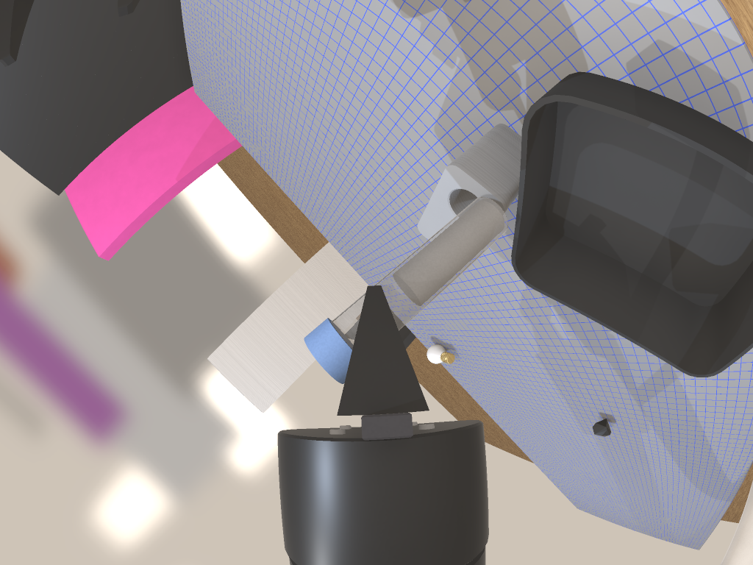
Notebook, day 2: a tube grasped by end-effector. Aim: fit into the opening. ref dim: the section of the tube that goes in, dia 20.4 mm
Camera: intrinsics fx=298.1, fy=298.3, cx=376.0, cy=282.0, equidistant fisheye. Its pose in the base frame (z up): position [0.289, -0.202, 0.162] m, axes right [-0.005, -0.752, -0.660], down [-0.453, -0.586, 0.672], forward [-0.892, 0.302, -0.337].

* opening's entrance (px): [465, 207]
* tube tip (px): [492, 214]
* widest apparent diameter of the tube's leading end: 39 px
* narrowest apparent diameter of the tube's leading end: 21 px
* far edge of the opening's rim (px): [457, 217]
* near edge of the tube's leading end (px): [499, 205]
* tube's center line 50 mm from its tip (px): [414, 283]
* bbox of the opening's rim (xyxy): [448, 189, 483, 224]
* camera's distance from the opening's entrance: 15.5 cm
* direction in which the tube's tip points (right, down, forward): [0.76, -0.64, 0.13]
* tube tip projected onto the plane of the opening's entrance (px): [495, 210]
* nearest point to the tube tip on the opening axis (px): [462, 211]
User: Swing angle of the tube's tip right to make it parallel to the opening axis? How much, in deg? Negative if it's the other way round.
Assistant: -6
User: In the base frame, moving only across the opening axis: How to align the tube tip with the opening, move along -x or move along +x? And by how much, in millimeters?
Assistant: -x, 9.9 mm
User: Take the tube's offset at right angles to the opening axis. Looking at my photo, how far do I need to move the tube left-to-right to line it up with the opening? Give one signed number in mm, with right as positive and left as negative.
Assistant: -11.7 mm
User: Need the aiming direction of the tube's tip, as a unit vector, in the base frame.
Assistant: [0.17, -0.16, -0.97]
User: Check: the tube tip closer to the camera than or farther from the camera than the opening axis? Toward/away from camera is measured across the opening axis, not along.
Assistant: closer
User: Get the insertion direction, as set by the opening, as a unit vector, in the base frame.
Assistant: [0.00, 0.00, -1.00]
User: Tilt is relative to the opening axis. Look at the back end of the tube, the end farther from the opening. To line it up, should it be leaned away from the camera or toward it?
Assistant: Toward it
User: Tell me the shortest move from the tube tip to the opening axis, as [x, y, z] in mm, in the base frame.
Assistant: [-9.9, 14.3, 0.0]
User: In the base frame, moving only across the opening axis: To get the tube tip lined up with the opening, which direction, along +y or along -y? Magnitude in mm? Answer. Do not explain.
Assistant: +y, 14.3 mm
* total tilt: 13 degrees
